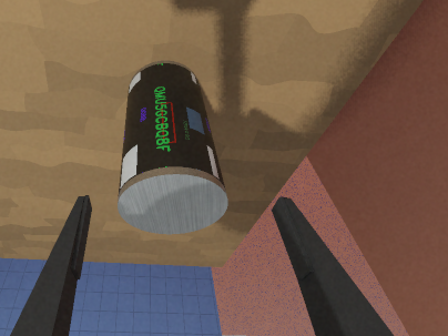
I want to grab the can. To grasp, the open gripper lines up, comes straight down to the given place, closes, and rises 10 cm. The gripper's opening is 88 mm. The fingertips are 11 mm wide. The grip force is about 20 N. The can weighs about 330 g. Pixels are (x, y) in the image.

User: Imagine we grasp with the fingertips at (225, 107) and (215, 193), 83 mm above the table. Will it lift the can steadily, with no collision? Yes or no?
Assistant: No
